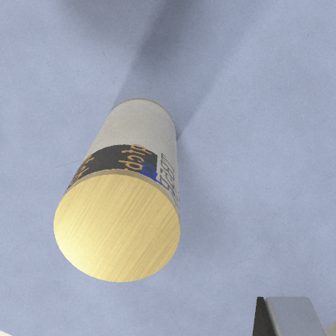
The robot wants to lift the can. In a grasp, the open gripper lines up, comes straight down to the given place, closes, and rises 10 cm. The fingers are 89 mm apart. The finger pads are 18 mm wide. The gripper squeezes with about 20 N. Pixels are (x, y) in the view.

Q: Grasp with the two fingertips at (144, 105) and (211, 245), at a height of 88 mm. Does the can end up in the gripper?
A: No
